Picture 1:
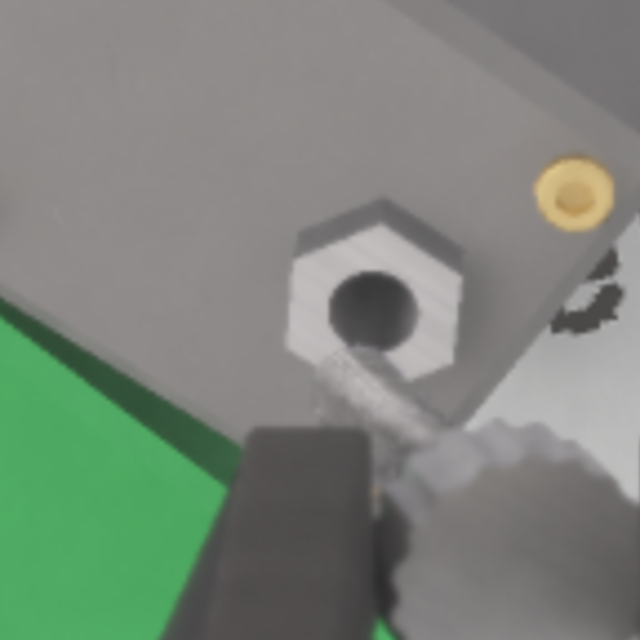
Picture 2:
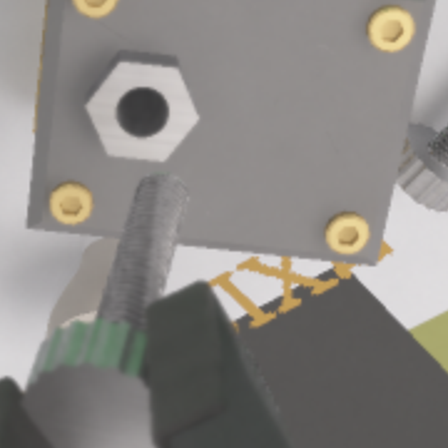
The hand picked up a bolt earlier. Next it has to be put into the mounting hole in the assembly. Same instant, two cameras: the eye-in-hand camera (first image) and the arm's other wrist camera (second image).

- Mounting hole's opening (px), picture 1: (373, 312)
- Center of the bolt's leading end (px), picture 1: (354, 388)
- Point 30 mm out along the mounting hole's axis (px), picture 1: (349, 527)
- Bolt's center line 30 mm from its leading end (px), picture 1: (504, 560)
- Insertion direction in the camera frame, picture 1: [0.00, -0.43, 0.90]
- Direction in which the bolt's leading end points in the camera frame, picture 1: [-0.32, -0.27, 0.91]
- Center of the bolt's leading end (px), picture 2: (162, 191)
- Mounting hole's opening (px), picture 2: (142, 112)
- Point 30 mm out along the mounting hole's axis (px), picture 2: (148, 210)
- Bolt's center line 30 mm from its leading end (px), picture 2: (105, 390)
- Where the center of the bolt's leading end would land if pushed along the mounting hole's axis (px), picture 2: (157, 134)
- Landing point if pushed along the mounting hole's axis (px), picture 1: (368, 269)
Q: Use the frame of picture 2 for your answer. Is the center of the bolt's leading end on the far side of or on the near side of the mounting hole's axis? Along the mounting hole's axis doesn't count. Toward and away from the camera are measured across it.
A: Far side
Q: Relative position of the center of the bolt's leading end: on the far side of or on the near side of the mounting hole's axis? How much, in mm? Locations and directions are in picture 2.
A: Far side, 2.9 mm
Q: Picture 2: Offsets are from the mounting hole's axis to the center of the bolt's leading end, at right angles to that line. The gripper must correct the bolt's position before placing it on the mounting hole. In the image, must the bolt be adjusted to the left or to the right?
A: To the left
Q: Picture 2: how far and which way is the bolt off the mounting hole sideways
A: 1.6 mm right
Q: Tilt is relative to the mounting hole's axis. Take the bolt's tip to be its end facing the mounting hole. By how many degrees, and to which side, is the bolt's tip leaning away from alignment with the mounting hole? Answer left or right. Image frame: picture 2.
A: 13 degrees, right
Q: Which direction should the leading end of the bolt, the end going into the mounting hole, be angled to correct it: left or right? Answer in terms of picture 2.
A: left
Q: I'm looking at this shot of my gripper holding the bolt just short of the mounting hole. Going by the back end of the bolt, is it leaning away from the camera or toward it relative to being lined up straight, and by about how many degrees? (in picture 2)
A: Away from the camera, 16°
